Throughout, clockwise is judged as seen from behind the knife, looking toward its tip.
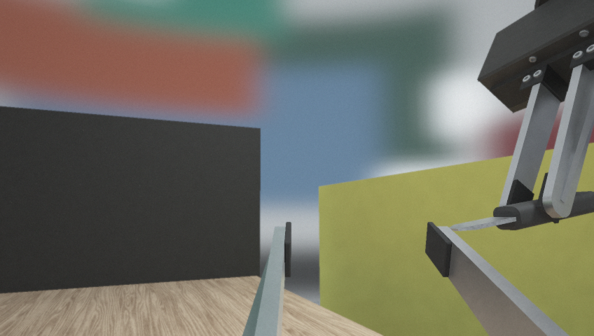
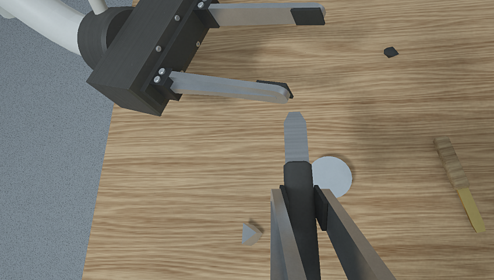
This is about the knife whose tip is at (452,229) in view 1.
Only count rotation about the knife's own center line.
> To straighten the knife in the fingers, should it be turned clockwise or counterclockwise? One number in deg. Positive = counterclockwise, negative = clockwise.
-7
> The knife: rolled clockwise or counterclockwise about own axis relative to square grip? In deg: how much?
7° counterclockwise
